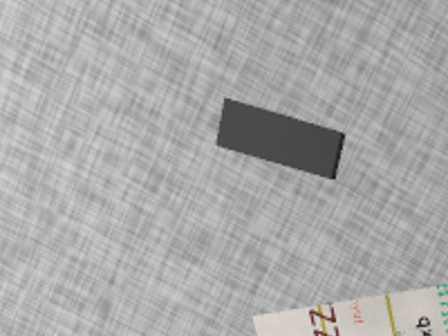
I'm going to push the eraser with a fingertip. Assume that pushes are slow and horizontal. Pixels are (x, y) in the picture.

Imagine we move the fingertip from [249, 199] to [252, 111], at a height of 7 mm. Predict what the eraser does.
It slides, and turns clockwise by about 45° (seen from above).

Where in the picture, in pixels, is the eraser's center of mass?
[281, 139]

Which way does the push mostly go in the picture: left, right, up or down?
up
